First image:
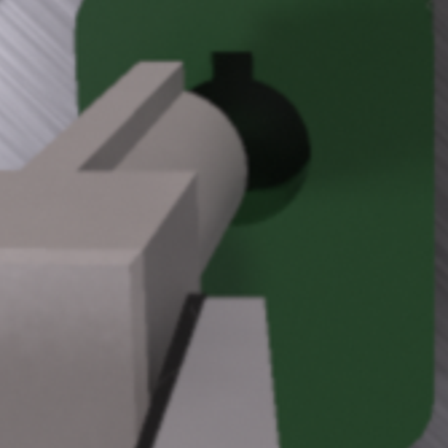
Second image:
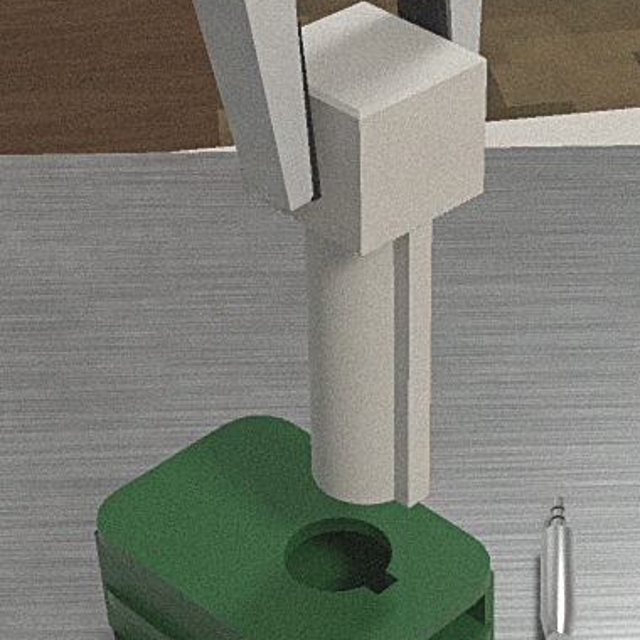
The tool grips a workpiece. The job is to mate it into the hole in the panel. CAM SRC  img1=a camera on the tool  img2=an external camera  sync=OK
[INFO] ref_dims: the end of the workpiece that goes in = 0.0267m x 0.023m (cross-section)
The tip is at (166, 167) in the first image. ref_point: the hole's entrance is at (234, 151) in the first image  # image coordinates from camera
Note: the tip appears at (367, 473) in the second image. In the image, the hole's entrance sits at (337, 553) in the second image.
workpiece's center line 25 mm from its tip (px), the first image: (131, 212)
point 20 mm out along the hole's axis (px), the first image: (219, 183)
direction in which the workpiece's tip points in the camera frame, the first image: [0.04, -0.23, 0.97]
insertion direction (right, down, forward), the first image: [0.00, -0.23, 0.97]
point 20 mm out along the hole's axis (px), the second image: (333, 483)
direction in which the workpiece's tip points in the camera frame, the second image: [-0.04, 0.81, 0.59]
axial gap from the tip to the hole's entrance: 19.3 mm
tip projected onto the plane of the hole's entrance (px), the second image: (370, 541)
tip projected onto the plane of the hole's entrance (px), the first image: (185, 137)
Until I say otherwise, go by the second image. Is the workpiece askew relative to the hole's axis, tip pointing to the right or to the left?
left
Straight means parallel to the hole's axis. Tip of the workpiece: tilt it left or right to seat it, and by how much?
Right by 1.5°
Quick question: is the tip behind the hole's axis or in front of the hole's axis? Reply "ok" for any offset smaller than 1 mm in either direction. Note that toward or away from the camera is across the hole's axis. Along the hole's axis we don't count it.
behind
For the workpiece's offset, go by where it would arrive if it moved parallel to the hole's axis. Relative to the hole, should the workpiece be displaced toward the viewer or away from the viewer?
Toward the viewer
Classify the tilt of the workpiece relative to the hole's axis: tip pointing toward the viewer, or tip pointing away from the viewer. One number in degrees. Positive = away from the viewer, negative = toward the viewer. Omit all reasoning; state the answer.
-1.4
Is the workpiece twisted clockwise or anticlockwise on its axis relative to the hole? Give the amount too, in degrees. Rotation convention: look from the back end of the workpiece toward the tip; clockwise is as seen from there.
0.3° clockwise
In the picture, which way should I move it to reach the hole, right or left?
left
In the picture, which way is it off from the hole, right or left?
right
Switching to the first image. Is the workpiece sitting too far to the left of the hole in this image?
Yes
